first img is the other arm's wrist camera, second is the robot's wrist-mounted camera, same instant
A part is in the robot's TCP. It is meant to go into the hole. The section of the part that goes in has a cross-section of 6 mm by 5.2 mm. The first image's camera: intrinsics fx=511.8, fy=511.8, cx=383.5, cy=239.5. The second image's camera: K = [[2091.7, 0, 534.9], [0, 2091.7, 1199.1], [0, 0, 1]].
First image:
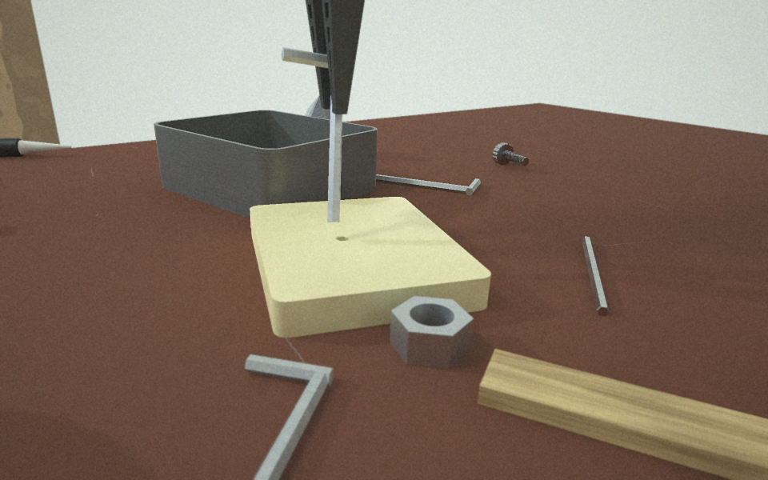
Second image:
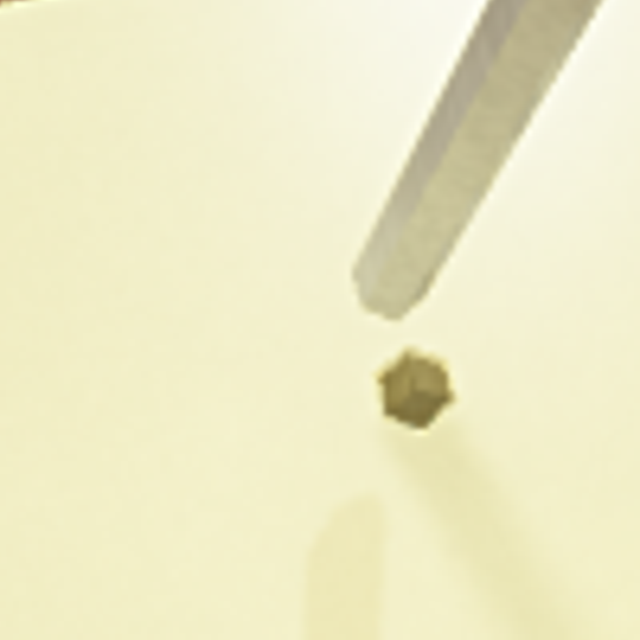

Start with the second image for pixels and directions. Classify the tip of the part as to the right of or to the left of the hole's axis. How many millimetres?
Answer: 0.1 mm left
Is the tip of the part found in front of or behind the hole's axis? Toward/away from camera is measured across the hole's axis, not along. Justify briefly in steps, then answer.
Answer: The second image: tip at (386, 286), hole at (414, 388)
The first image: tip at (333, 222), hole at (342, 238)
Let g be the gap along the axis, d the offset away from the second image's camera, and s the offset to the right in the second image
s ≈ -0.1 mm
In the second image it looks 7.6 mm out along the axis: 0.41 g + 0.91 d = 7.6
In the first image it looks 7.4 mm out along the axis: 0.93 g - 0.11 d + 0.36 s = 7.4
Solving: g = 8.5 mm, d = 4.5 mm
Answer: Behind
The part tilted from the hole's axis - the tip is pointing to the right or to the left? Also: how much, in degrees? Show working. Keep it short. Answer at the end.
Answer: Tip at (386, 286)
30 mm back along its center line: (494, 90)
If it were straight, that would be at (327, 58)
The difference has a component of 155.2 px to the right
At about 15.83 px/mm, that's 155.2 / 15.83 = 9.8 mm
Its rear end leans asin(9.8 / 30) = 19° that way, so its tip points to the left
Answer: 19 degrees left
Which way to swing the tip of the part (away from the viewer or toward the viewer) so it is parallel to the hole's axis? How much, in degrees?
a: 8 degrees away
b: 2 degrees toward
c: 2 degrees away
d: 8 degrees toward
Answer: d
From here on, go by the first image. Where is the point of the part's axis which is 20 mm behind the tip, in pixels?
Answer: (334, 179)
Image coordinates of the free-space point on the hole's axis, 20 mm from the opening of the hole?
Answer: (342, 198)
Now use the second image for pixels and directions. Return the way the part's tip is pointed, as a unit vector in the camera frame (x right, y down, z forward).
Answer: [-0.30, 0.00, 0.95]
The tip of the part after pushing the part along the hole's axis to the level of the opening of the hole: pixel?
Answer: (399, 336)
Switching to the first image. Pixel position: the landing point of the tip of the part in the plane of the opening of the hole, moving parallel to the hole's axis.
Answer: (333, 239)
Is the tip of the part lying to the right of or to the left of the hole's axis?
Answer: Left
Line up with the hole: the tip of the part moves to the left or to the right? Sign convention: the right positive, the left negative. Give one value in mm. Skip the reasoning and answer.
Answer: 4.3
